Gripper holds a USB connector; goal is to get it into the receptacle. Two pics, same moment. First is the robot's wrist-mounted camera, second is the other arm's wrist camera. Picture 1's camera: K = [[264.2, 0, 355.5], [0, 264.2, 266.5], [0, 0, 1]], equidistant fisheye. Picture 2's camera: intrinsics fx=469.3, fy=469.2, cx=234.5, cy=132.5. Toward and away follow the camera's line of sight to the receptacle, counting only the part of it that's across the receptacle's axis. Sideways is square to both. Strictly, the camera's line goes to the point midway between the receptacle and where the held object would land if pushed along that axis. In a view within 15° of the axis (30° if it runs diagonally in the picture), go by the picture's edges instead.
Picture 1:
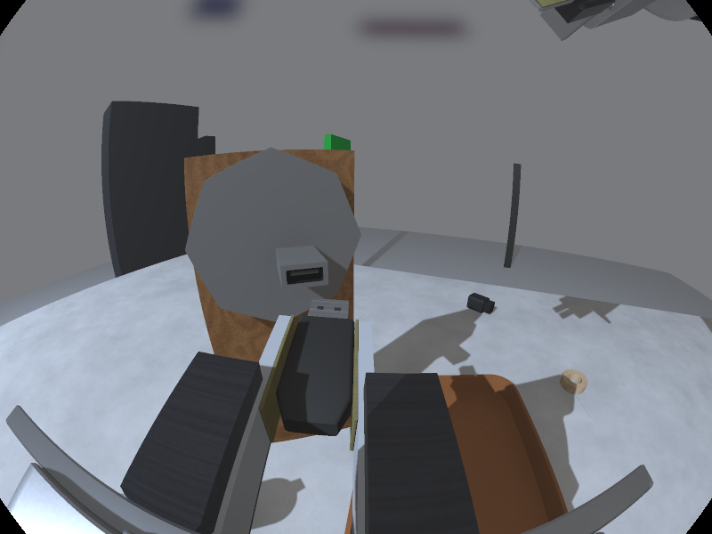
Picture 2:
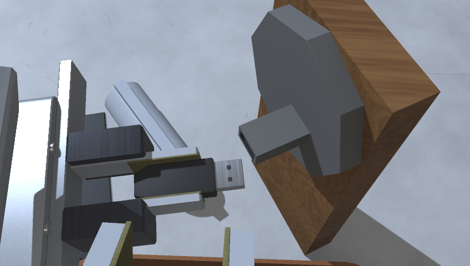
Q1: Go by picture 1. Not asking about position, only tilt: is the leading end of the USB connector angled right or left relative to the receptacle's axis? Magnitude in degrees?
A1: 21° right
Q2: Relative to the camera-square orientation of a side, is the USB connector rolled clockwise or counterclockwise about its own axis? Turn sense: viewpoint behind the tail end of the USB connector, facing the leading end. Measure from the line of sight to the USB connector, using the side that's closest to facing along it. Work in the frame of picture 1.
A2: counterclockwise
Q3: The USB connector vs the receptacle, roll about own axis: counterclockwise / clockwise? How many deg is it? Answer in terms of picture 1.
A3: 2° clockwise
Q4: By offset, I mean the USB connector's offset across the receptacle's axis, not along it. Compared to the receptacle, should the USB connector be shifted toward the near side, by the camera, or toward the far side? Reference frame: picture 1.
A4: Toward the near side, 11.4 mm.
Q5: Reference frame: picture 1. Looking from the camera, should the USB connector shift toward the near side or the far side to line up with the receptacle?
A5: Near side
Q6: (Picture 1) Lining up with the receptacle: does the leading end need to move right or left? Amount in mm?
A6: 2.5 mm left
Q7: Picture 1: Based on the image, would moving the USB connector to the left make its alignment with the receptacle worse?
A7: No
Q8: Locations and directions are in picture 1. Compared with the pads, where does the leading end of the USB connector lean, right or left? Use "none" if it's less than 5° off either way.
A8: none
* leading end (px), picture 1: (330, 304)
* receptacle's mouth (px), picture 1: (305, 275)
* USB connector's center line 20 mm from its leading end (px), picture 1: (323, 344)
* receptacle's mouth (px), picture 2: (247, 145)
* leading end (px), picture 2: (243, 173)
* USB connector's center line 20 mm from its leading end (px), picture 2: (196, 179)
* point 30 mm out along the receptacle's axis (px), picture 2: (180, 174)
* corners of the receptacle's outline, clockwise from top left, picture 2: (240, 130), (254, 154), (253, 160), (240, 136)
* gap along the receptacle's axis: 4.9 mm
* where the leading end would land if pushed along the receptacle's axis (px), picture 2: (253, 169)
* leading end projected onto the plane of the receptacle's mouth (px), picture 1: (326, 298)
